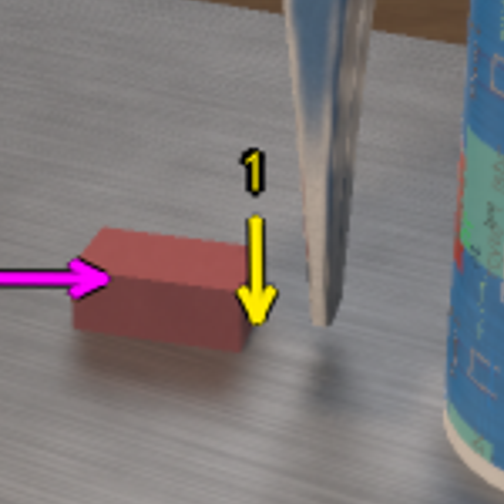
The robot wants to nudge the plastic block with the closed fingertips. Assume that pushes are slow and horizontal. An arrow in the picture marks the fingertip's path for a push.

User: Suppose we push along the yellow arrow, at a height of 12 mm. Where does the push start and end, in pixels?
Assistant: From (255, 220) to (257, 318)

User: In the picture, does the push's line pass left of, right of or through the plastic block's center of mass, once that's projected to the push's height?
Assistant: Right of it

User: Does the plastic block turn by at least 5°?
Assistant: Yes
